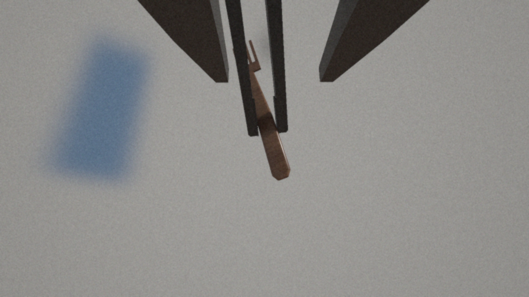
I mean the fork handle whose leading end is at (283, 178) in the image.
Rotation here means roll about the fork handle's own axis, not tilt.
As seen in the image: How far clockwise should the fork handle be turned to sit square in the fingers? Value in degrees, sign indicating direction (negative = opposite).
17
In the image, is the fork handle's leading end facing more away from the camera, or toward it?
toward
